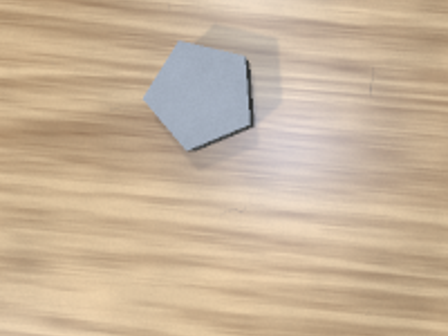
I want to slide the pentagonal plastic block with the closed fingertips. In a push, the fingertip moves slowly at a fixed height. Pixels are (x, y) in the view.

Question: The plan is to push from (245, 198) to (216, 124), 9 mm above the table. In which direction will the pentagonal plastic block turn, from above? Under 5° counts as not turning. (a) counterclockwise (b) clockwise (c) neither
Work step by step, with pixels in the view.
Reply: In the view, it goes mostly up.
The center of mass is at (204, 96).
The push's line passes through the center of mass.
Pushing up, through the center of mass, slides it with almost no turn.
Answer: c
